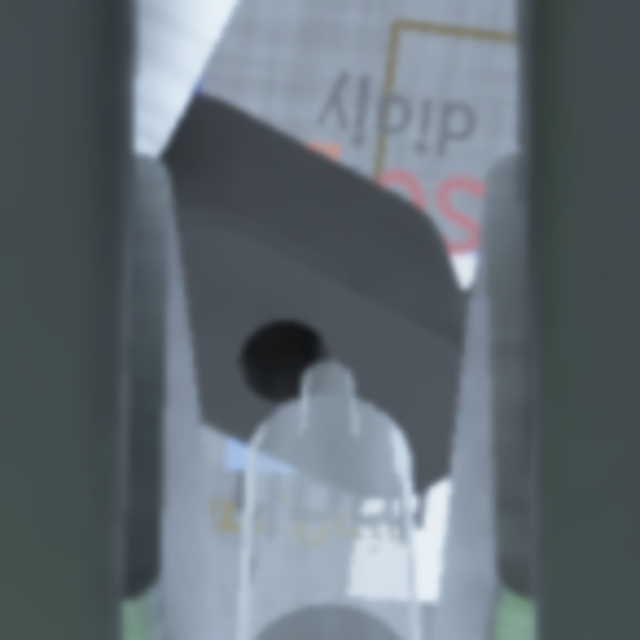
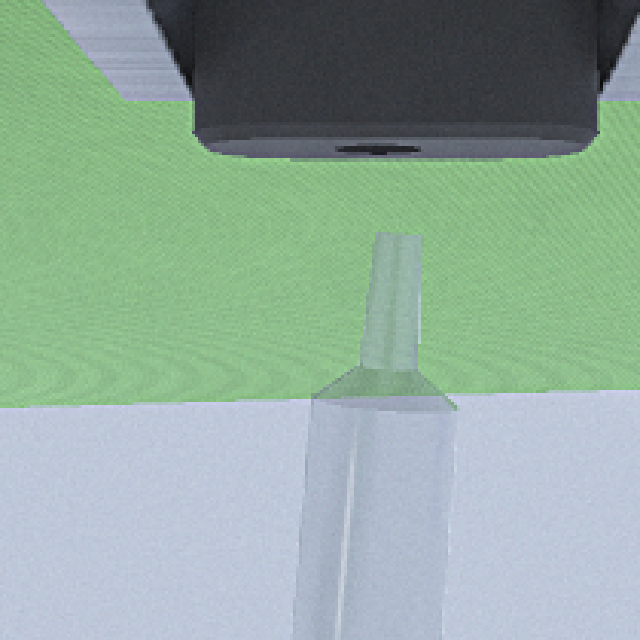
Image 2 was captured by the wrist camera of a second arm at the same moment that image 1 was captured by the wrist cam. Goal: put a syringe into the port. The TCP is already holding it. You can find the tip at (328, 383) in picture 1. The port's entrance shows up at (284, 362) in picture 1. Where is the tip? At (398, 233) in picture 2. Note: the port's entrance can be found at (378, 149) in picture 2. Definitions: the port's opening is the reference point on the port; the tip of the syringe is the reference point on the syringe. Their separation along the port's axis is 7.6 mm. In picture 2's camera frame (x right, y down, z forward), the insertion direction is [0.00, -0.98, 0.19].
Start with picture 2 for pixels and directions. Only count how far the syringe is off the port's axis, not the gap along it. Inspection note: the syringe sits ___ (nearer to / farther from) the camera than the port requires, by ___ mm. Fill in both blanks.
Nearer to, 2.8 mm

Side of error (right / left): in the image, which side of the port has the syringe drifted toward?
Right

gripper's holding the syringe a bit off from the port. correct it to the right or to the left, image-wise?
to the left

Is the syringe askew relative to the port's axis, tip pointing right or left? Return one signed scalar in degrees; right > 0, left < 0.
5

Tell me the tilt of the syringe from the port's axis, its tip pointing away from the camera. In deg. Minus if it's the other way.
-4

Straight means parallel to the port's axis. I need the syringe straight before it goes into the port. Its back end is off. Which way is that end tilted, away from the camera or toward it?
Away from the camera.
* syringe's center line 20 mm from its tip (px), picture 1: (328, 503)
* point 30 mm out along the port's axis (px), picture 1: (319, 535)
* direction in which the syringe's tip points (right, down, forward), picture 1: [-0.02, -0.63, 0.77]
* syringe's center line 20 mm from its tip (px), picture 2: (379, 467)
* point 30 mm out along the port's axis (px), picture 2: (377, 496)
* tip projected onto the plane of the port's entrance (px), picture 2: (398, 146)
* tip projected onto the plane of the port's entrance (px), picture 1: (319, 344)
